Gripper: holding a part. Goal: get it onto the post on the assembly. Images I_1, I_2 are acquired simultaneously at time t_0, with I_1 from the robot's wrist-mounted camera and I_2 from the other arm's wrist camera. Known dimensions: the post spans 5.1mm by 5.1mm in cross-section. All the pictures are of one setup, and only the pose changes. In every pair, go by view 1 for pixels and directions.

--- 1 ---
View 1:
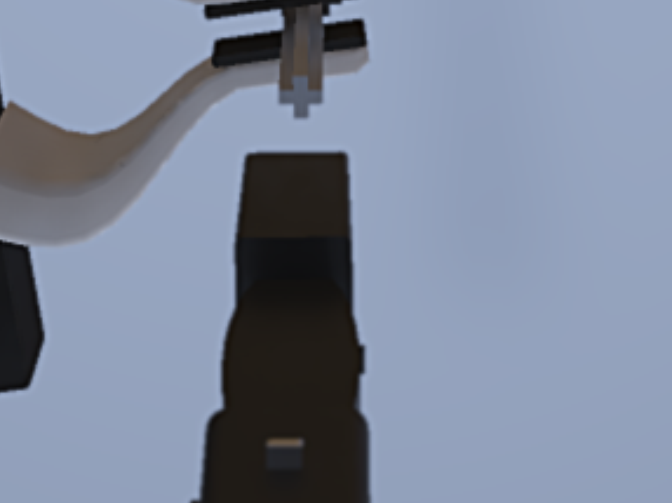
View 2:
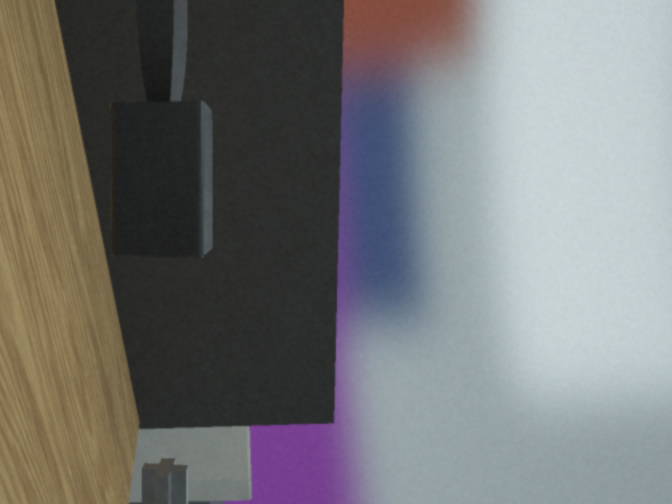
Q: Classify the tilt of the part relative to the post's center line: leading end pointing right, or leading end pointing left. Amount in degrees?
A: 0°
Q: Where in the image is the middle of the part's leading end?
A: [297, 199]
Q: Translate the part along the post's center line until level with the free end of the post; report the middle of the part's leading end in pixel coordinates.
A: [300, 97]

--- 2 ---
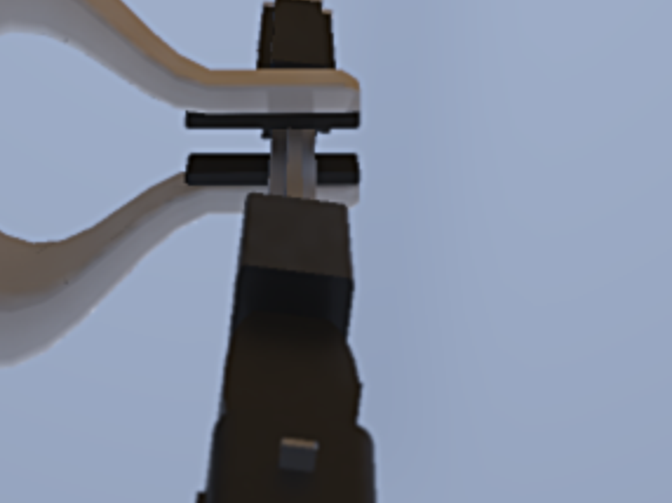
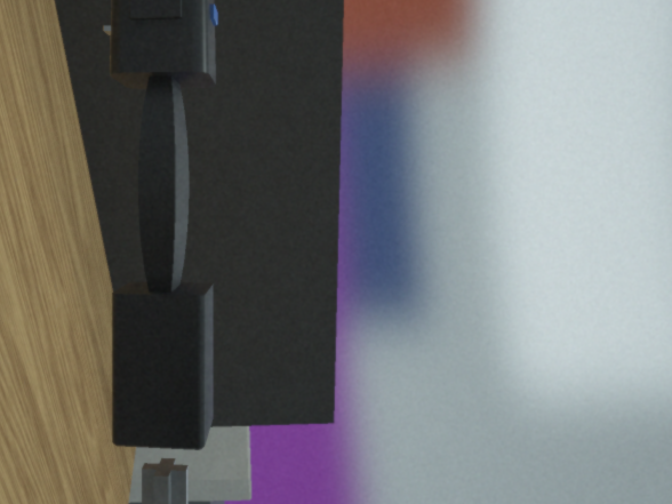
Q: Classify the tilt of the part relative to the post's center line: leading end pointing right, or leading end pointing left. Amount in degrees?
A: 0°
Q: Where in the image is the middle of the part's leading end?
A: [291, 247]
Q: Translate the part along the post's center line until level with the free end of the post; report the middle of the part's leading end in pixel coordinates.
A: [291, 231]
